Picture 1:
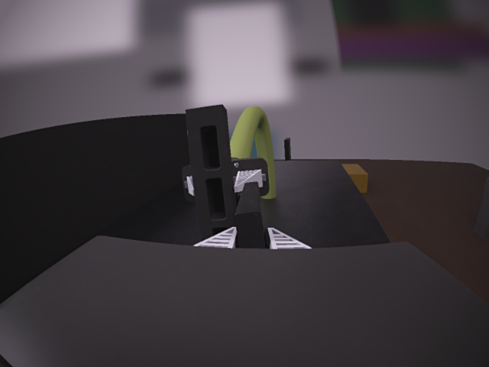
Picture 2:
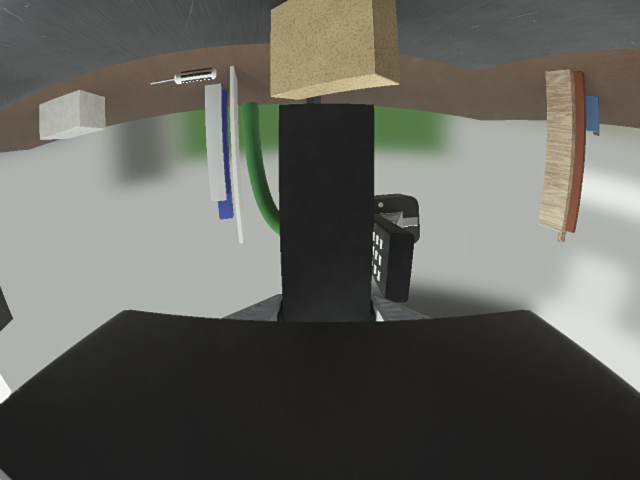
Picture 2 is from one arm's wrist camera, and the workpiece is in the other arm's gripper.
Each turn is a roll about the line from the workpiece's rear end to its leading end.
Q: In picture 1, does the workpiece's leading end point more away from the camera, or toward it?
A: away
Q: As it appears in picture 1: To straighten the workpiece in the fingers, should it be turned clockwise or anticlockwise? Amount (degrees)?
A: 8° clockwise
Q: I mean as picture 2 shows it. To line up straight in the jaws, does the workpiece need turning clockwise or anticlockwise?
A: anticlockwise
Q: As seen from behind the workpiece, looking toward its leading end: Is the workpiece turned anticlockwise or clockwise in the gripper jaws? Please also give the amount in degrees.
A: 8° anticlockwise
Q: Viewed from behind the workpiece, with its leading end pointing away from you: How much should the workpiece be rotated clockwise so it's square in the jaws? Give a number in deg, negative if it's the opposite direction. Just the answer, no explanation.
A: 8
